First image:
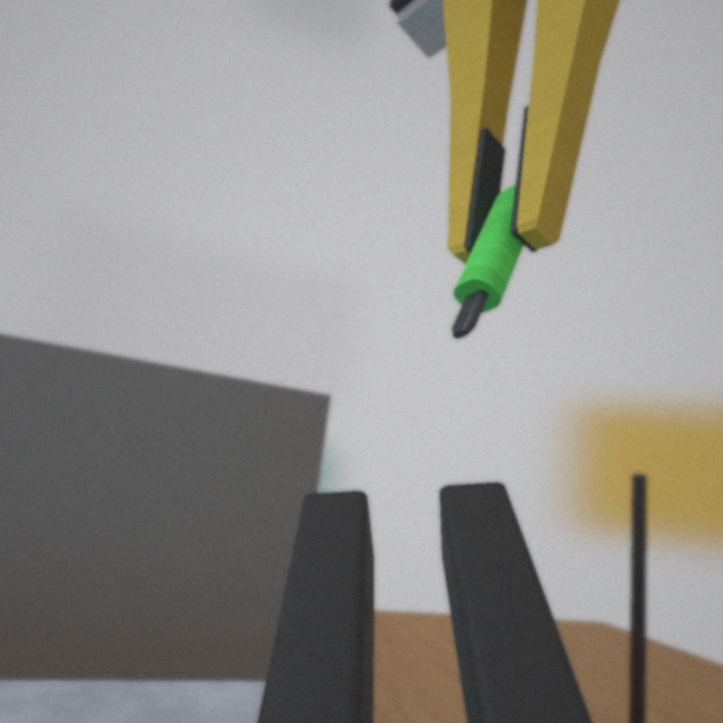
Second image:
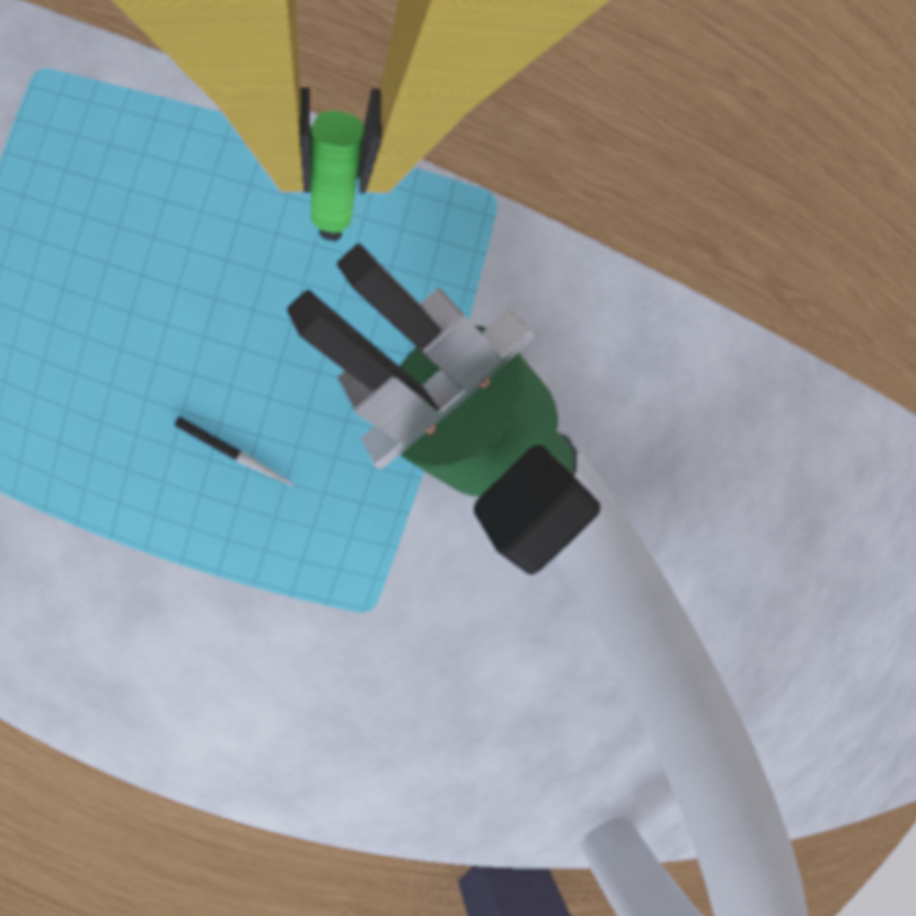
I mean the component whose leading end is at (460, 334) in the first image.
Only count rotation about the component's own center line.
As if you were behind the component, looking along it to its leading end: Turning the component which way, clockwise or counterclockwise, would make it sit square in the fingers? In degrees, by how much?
counterclockwise, 12°

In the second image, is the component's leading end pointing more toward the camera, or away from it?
away

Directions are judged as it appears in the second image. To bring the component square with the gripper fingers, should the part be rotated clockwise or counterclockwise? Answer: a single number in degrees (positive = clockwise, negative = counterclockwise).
-12

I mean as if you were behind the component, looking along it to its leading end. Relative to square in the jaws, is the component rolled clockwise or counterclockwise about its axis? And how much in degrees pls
clockwise, 12°
